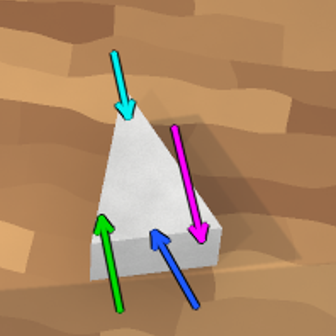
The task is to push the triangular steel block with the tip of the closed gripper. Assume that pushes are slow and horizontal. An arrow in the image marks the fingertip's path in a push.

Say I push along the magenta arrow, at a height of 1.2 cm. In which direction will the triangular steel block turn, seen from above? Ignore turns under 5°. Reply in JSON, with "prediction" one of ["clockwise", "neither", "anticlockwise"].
{"prediction": "clockwise"}
